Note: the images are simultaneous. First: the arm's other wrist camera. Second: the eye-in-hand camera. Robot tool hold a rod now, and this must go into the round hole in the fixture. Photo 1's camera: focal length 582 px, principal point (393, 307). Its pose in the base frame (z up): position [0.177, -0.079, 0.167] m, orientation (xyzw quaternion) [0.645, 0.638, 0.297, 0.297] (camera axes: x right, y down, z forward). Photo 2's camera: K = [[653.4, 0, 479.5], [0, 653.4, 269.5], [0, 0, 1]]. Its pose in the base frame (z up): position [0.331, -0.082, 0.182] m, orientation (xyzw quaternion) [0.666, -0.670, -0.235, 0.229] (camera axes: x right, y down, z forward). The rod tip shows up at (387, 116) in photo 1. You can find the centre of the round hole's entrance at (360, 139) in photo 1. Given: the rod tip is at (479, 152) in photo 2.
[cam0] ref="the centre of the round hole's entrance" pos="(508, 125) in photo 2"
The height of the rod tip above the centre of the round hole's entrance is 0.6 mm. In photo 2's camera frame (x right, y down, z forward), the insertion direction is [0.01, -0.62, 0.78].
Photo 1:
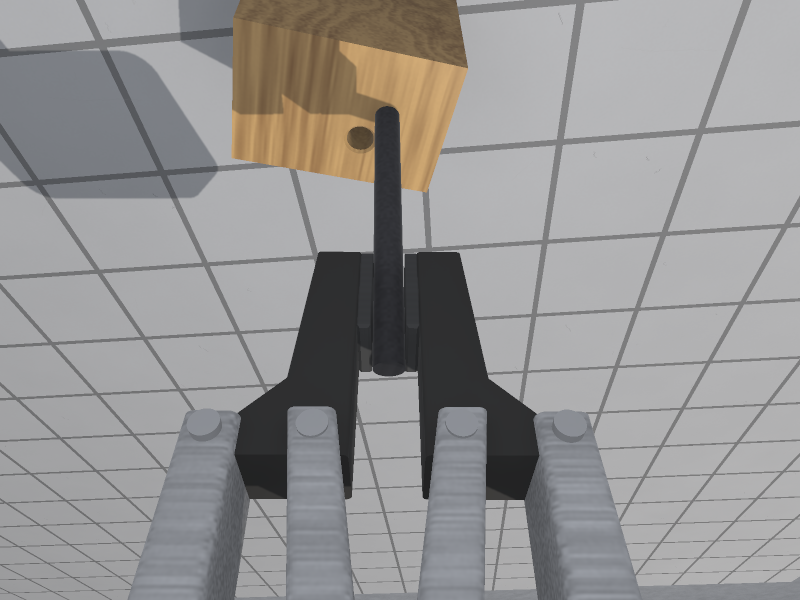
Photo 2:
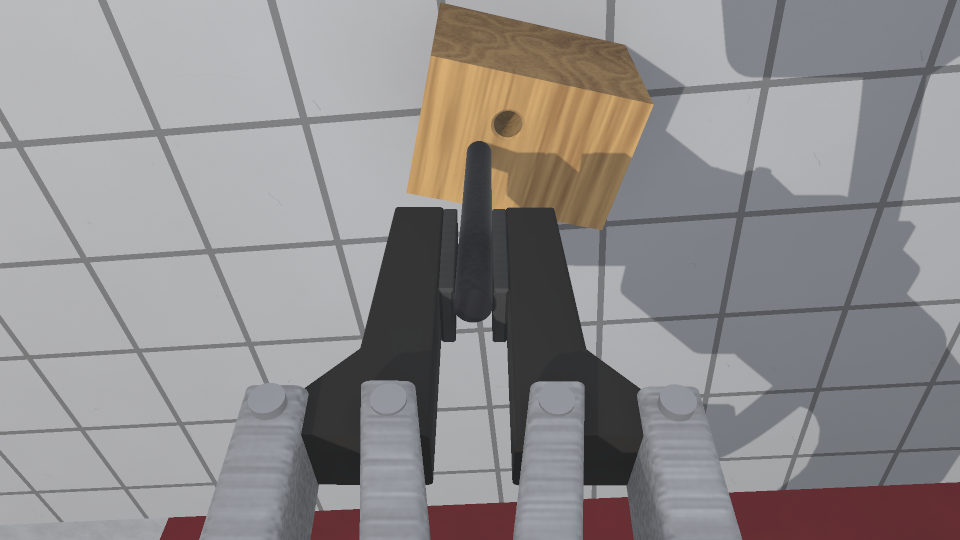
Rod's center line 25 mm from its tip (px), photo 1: (387, 193)
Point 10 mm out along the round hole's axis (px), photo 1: (358, 163)
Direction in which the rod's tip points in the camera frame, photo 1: [-0.01, -0.85, 0.53]
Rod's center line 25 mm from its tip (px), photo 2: (477, 194)
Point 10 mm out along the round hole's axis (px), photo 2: (509, 145)
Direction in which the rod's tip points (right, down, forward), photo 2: [0.01, -0.50, 0.87]
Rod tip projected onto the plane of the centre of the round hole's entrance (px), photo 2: (479, 151)
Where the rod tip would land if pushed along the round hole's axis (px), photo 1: (387, 115)

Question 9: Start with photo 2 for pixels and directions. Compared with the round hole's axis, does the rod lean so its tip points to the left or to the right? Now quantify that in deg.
0°

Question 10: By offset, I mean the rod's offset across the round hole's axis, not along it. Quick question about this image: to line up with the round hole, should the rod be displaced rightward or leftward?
It should be displaced rightward.

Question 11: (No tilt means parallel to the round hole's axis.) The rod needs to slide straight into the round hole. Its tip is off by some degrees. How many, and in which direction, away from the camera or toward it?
8 degrees, away from the camera.

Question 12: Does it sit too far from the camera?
Yes.

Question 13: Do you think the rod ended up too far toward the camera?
No

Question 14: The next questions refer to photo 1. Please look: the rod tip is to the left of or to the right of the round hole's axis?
Right

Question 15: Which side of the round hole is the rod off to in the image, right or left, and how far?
Right, 6 mm
